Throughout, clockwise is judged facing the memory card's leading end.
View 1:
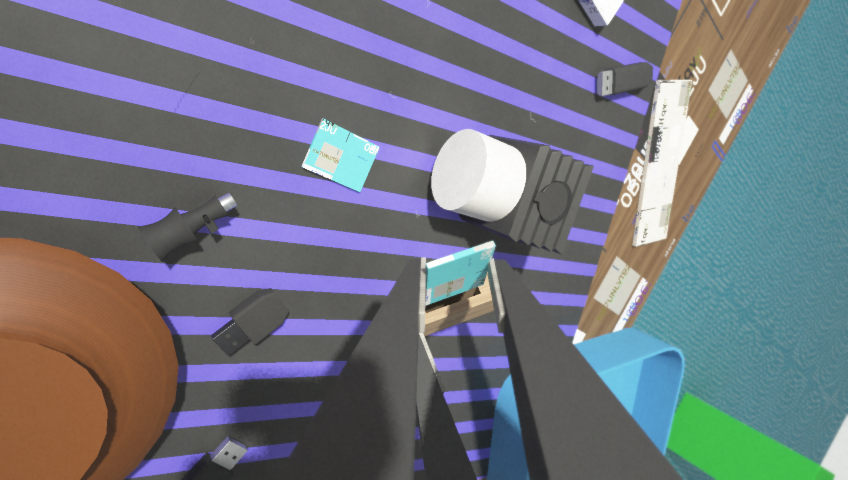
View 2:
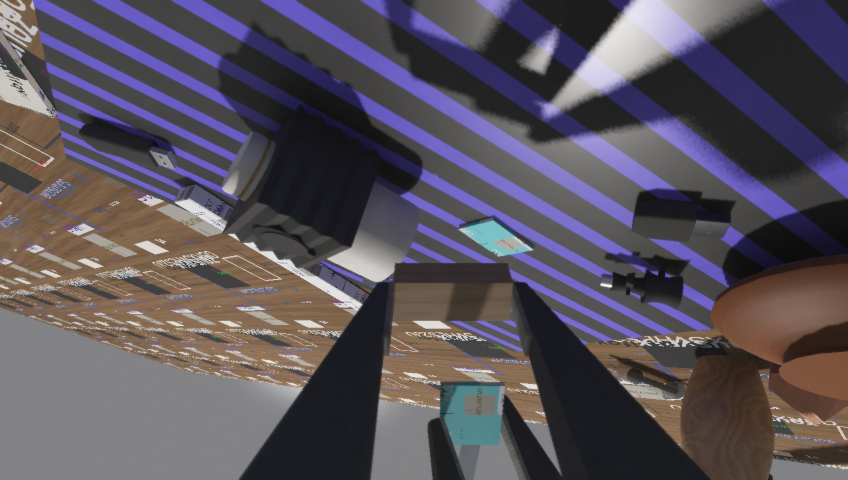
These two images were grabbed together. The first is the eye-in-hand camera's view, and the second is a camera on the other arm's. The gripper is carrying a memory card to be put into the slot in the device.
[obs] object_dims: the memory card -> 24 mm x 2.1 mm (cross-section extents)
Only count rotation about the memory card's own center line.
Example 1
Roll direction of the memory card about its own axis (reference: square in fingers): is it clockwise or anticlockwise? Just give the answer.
Clockwise
